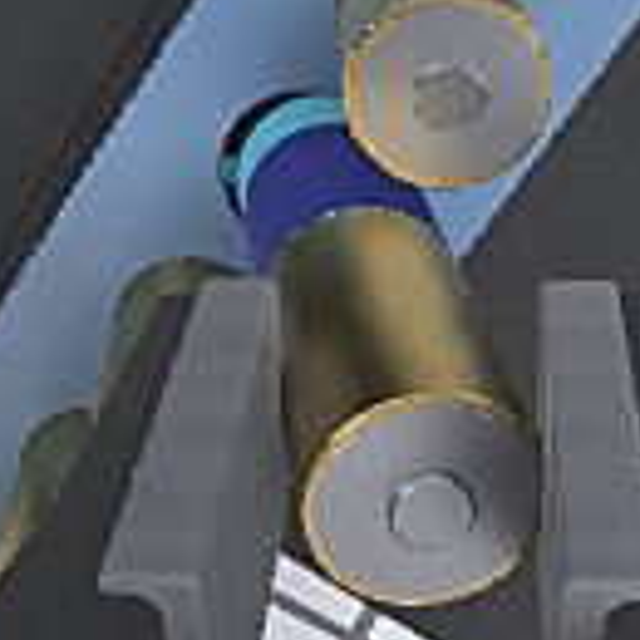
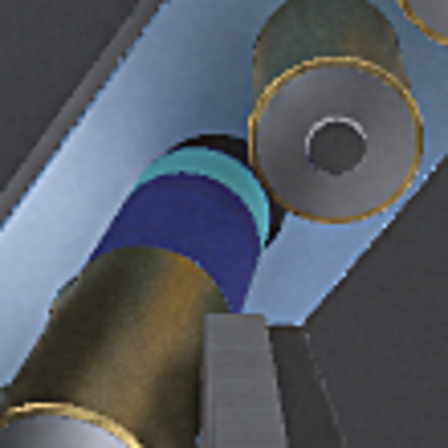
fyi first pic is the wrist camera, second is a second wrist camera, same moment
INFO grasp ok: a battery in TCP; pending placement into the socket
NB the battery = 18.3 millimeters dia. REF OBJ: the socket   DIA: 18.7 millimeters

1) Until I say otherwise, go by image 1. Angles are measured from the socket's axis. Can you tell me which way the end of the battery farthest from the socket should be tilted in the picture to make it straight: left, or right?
Left
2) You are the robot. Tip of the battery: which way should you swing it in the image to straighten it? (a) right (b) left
a
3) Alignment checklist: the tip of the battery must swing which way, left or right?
right
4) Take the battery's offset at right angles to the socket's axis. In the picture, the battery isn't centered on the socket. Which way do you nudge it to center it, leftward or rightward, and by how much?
Leftward, 1.9 mm
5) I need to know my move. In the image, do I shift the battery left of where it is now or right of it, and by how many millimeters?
Left of it, 1.9 mm
